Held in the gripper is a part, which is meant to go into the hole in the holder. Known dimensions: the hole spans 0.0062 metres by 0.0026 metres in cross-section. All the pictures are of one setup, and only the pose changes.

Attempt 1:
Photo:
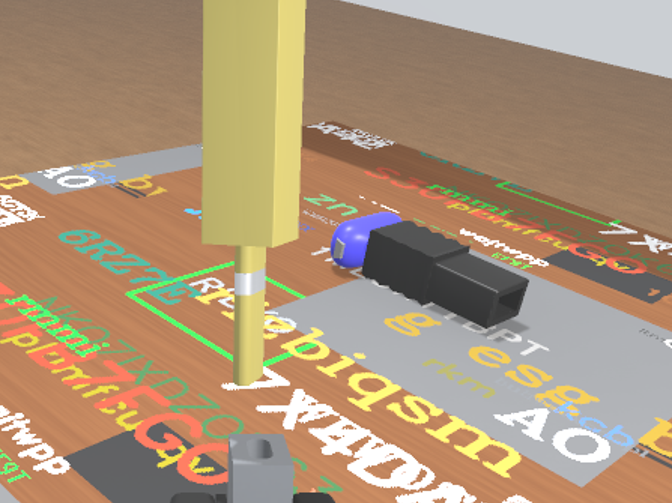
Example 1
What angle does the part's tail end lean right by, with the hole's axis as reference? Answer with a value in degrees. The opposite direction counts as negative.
0

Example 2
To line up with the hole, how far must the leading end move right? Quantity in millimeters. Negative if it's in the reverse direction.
+1.3

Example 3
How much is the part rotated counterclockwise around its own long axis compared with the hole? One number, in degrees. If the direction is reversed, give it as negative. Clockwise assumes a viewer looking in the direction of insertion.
-24

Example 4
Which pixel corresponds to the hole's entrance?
(259, 448)

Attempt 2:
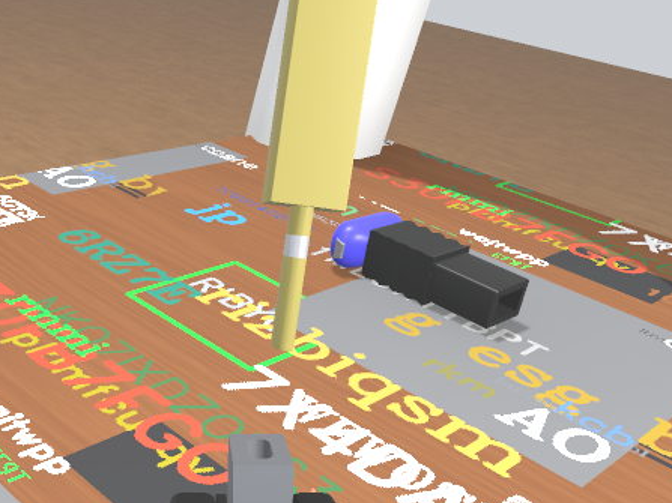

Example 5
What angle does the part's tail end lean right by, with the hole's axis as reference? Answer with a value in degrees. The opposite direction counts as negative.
+7

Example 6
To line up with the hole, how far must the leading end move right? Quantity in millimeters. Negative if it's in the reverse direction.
-2.0

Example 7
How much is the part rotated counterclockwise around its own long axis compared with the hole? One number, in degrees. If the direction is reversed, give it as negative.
+1

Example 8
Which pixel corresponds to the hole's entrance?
(259, 448)

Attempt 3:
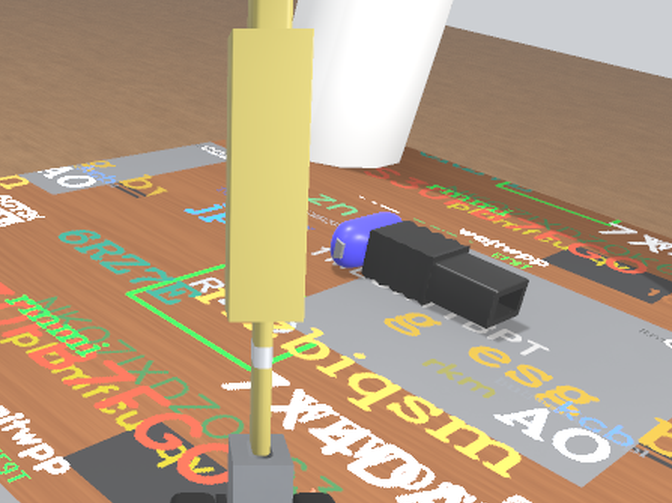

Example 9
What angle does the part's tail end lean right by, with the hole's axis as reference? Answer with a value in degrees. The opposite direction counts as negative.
0

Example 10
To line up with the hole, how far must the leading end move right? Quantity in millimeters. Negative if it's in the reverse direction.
0.0

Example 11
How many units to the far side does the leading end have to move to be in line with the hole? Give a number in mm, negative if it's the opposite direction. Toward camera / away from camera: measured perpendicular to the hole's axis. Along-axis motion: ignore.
0.0

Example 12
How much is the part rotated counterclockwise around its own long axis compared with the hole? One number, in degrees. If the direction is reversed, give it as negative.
0

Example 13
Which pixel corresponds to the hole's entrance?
(259, 448)

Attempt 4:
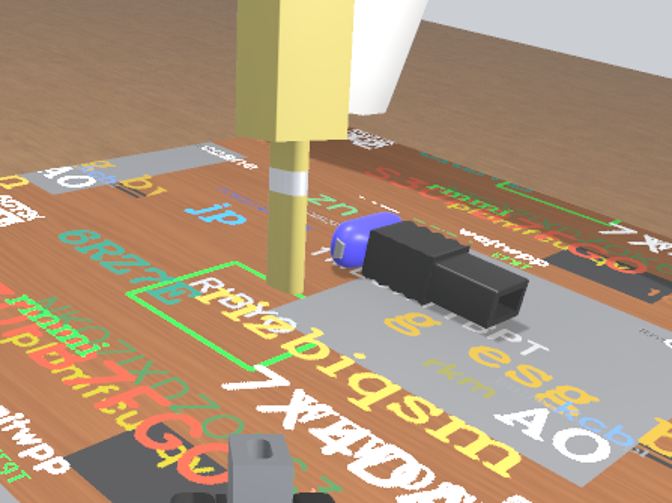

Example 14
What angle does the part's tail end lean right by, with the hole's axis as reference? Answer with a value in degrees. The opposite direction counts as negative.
0

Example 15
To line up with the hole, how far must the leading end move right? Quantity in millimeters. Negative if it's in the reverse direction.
-2.1

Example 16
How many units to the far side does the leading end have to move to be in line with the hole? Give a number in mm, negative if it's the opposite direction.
+2.6

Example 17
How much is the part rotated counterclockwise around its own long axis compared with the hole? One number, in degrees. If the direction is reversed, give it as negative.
+23

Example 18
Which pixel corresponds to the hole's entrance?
(259, 448)

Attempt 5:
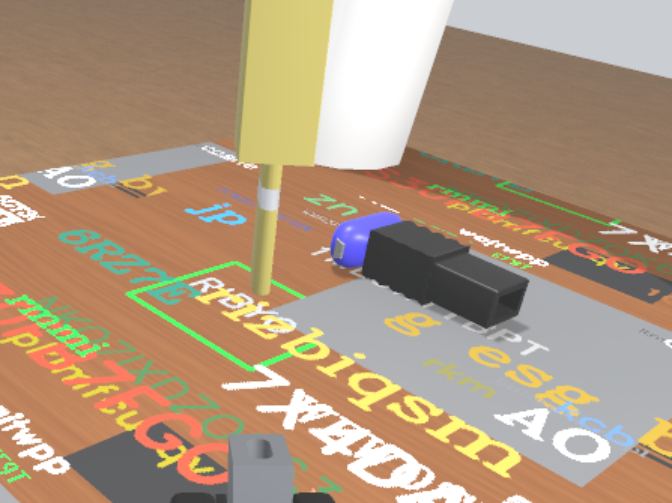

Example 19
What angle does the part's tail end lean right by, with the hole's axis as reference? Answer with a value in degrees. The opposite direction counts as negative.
+4

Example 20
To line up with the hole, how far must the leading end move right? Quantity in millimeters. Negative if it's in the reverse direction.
+0.4

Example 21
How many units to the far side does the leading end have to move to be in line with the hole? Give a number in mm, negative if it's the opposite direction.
-6.0

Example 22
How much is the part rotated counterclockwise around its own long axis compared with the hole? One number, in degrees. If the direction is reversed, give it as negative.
0

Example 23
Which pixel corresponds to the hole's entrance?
(259, 448)

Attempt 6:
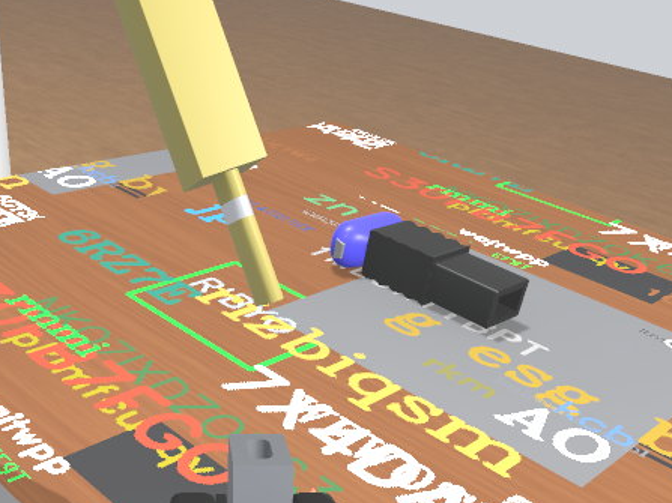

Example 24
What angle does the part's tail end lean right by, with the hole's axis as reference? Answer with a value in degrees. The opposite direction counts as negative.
-21

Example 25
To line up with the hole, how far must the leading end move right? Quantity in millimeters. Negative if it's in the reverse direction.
-0.7

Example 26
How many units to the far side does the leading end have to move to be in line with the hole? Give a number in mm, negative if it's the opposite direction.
-5.2

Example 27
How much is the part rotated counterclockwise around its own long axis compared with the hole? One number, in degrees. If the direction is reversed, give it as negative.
+16

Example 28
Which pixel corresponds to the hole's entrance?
(259, 448)

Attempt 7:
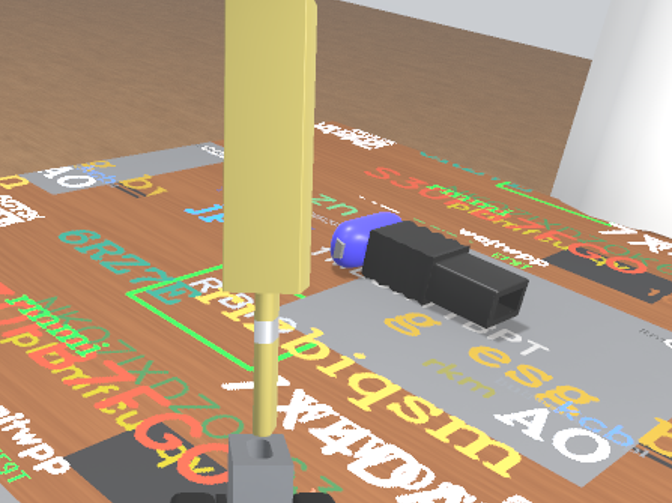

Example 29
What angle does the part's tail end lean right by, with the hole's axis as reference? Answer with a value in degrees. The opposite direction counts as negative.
0

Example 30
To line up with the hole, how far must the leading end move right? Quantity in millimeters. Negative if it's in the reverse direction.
-0.5

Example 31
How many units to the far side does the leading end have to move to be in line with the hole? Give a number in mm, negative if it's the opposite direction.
+3.2

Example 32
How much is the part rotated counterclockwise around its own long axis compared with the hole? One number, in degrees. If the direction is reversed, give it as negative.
-15

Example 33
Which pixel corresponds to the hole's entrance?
(259, 448)

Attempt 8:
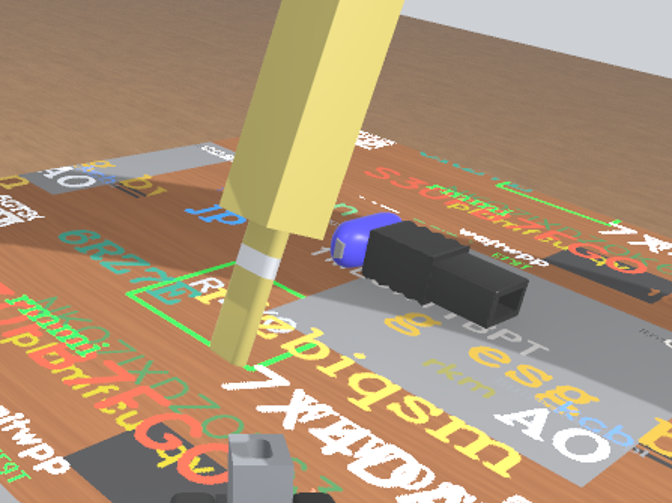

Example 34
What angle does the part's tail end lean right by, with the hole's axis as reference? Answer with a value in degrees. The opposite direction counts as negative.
+17

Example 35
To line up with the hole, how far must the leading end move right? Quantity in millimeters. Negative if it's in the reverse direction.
+3.6

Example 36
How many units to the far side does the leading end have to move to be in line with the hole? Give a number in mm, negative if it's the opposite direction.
+0.4

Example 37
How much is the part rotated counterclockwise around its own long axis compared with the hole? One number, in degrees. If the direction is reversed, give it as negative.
+32

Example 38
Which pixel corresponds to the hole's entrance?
(259, 448)
